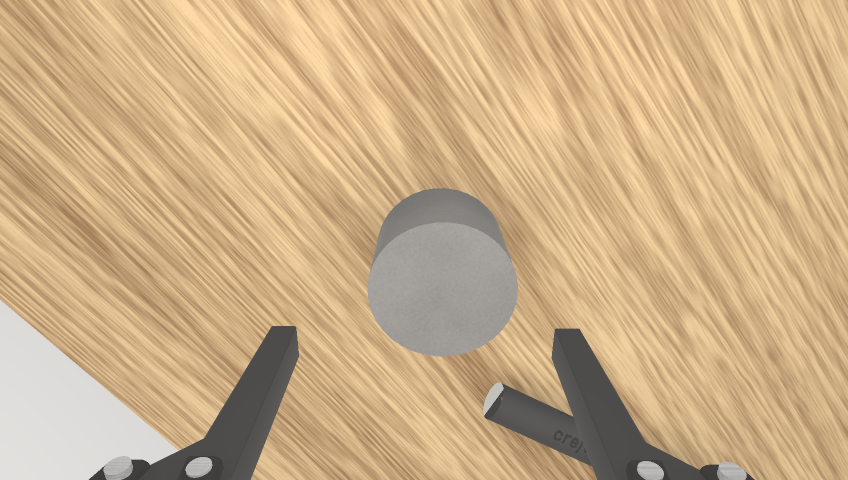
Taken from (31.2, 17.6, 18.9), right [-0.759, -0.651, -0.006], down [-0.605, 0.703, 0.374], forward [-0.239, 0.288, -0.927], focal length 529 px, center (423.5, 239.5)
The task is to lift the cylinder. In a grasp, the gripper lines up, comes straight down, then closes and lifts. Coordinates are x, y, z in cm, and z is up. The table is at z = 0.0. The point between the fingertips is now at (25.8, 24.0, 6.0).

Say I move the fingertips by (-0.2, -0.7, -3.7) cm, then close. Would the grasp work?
Yes
